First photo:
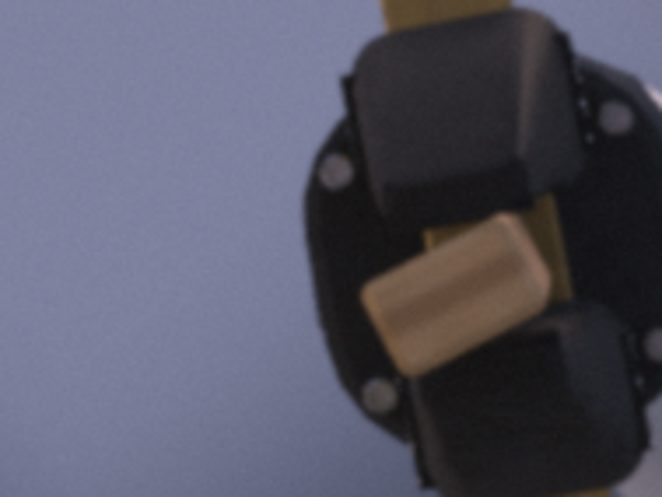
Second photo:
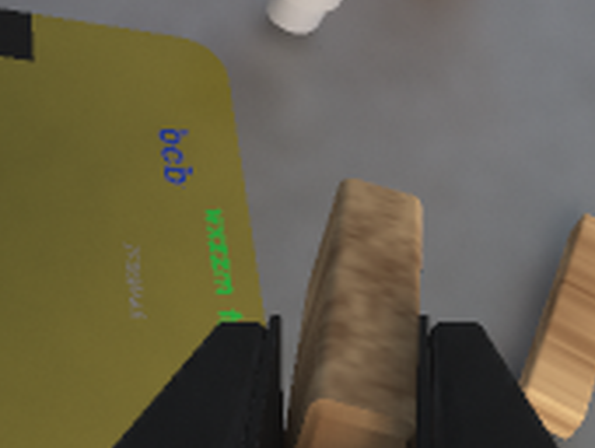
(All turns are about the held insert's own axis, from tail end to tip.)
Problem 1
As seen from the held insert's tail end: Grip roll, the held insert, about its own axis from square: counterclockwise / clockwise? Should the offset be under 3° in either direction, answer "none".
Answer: clockwise
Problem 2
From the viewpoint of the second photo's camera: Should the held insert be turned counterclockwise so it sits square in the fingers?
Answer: yes
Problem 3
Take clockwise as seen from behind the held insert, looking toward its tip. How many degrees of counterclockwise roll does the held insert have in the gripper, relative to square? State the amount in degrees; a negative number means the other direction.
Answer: -17.0
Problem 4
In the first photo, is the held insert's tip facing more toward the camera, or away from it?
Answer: toward
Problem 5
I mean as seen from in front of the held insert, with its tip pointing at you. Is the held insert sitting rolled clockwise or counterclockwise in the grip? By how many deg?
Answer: counterclockwise, 17.0°
